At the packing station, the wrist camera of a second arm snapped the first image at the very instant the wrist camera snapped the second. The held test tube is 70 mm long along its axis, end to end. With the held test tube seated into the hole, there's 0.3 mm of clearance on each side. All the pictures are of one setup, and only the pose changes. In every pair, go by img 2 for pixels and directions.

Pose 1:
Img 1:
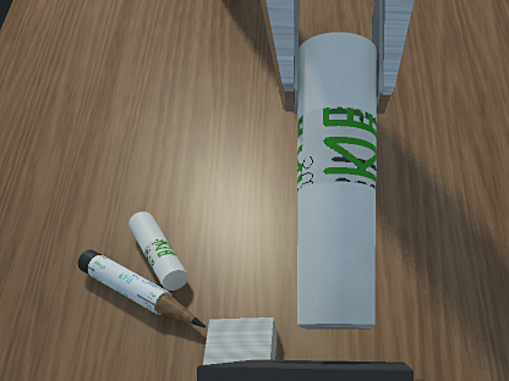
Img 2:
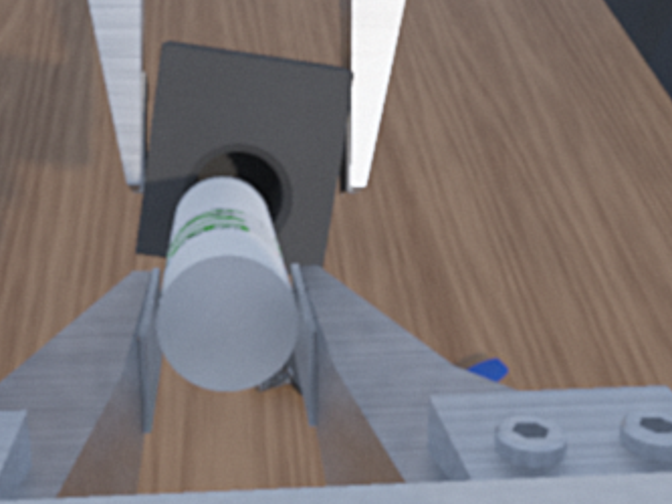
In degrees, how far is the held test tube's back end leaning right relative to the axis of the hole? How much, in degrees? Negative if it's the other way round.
1
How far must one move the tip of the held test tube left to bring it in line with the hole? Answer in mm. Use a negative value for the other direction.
-4
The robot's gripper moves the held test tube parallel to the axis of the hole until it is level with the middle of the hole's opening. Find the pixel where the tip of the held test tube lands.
(221, 214)
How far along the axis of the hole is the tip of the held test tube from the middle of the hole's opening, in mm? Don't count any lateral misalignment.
9 mm

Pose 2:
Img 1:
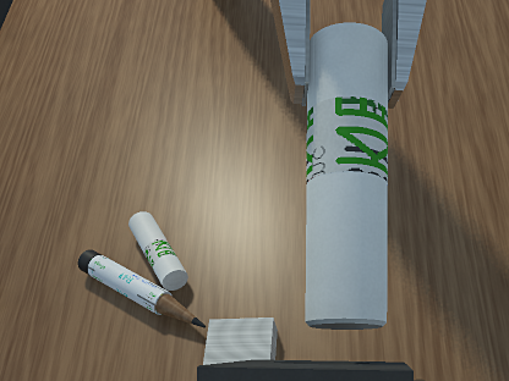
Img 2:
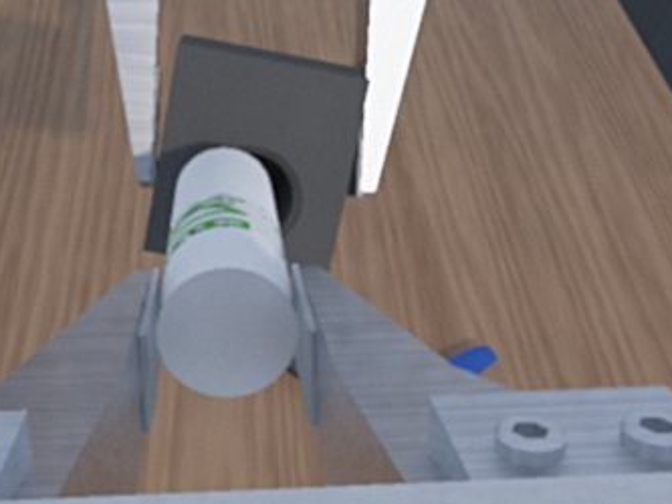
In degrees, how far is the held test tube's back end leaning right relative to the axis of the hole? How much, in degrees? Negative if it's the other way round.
0
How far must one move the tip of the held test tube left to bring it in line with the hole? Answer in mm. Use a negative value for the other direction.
-6
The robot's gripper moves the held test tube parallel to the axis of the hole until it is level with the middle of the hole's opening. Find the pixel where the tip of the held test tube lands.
(223, 183)
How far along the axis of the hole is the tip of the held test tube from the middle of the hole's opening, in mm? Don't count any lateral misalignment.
9 mm

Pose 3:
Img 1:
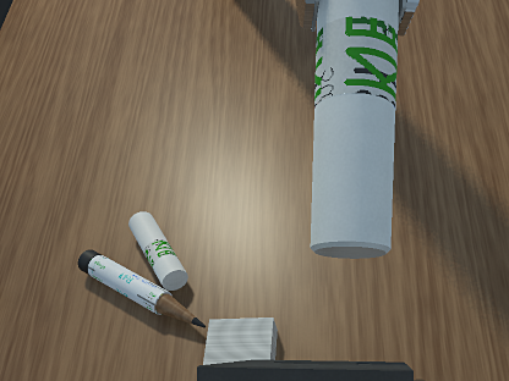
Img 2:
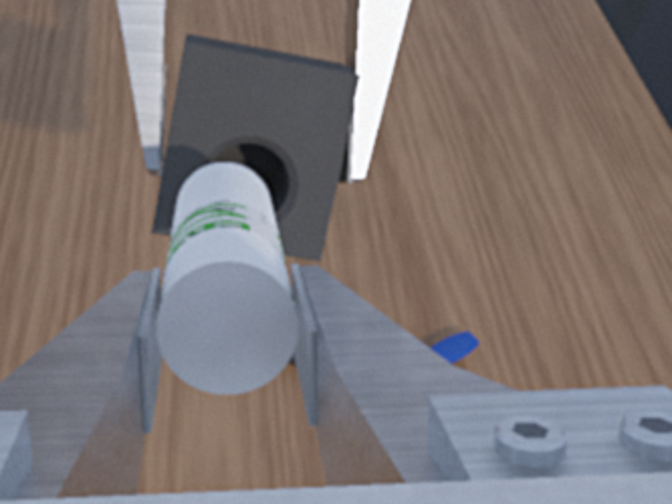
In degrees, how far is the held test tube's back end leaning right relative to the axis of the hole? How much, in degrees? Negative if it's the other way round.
-1
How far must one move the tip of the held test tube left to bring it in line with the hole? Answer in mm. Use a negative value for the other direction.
-7
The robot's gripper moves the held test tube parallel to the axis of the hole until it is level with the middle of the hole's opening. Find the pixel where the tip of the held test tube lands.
(221, 180)
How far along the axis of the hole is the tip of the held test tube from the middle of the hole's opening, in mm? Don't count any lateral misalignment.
28 mm

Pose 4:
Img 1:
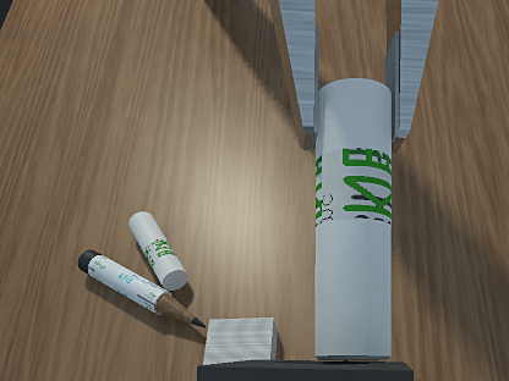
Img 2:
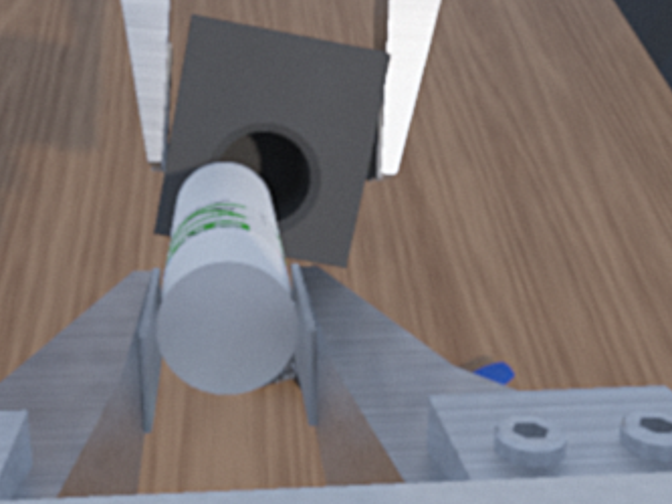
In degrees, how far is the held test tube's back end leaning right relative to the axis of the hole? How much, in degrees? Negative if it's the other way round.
0
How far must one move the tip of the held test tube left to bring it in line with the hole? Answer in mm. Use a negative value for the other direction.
-9
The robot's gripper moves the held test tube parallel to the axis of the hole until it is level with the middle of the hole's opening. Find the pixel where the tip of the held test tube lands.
(224, 206)
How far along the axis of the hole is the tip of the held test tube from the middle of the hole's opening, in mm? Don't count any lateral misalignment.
1 mm

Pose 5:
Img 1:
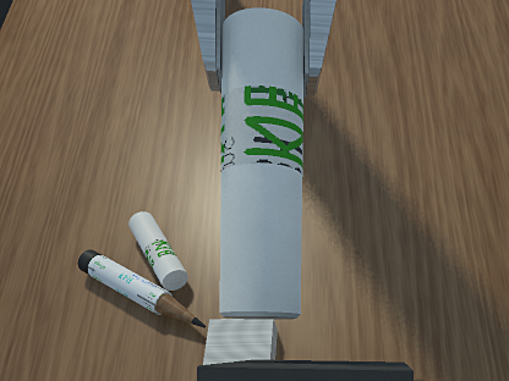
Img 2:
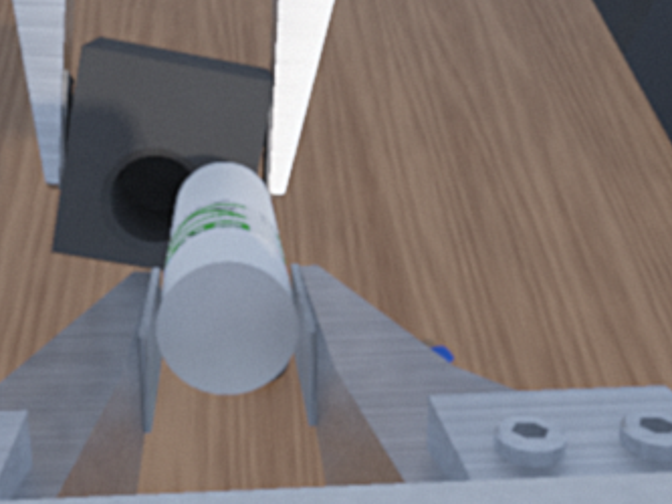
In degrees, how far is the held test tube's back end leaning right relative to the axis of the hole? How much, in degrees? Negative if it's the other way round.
0
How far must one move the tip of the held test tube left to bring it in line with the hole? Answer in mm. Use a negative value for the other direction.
16
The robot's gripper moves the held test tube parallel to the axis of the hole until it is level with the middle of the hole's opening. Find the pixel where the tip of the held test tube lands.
(223, 195)
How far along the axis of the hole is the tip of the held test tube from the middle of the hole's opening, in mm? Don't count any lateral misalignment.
11 mm
